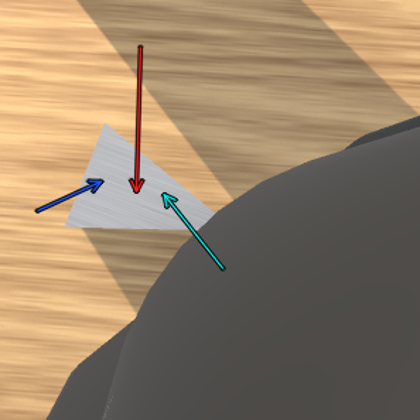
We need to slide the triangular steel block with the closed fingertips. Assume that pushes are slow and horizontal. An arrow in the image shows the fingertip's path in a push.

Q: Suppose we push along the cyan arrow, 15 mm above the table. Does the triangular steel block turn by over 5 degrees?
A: Yes.
